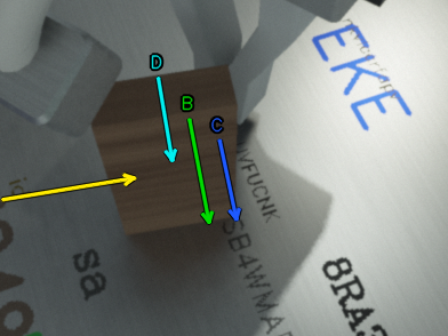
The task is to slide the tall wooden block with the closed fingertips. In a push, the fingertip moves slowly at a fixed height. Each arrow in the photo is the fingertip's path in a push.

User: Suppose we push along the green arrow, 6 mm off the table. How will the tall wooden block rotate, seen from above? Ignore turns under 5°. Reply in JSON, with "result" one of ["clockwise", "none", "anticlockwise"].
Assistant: {"result": "clockwise"}
